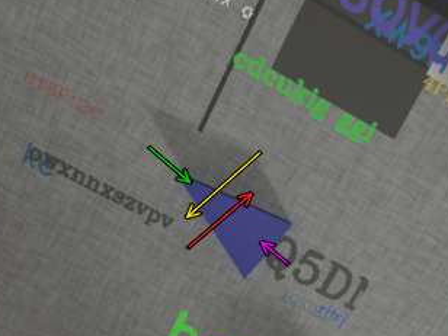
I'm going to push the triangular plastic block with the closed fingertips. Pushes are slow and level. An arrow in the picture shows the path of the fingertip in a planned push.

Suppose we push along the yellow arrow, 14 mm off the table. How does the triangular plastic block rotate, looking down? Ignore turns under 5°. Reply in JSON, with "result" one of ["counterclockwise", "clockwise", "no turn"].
{"result": "counterclockwise"}
